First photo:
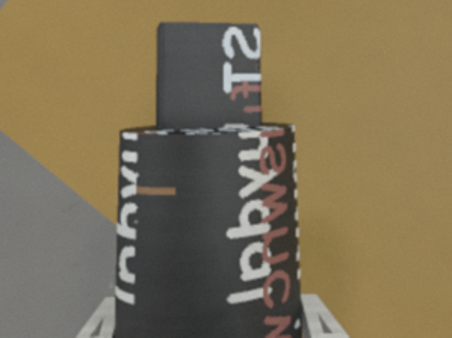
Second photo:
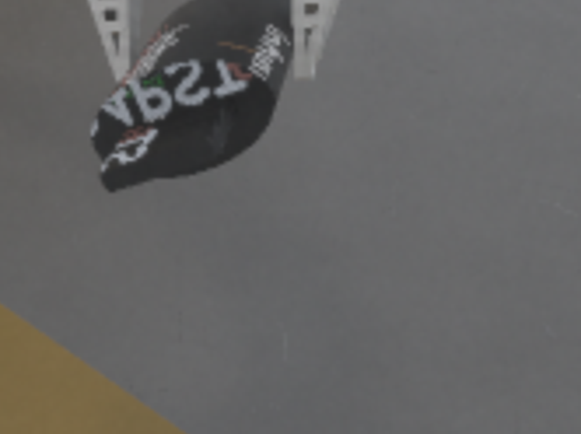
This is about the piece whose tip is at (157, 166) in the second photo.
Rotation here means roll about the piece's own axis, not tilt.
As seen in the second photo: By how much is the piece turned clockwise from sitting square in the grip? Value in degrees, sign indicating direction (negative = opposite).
-18
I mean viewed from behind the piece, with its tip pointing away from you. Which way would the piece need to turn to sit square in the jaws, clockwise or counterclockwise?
counterclockwise
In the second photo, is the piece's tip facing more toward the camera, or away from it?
toward
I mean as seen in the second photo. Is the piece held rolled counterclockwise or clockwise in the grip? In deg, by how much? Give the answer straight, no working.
18° counterclockwise
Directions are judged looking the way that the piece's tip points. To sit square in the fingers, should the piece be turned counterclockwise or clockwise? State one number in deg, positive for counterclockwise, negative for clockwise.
18
